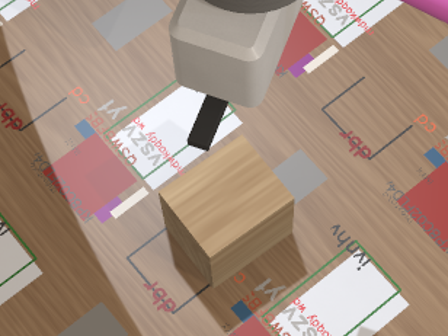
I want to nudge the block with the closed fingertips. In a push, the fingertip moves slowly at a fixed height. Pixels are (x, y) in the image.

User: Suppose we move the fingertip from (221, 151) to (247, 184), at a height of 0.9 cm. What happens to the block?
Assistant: It slides, and turns clockwise by about 20° (seen from above).
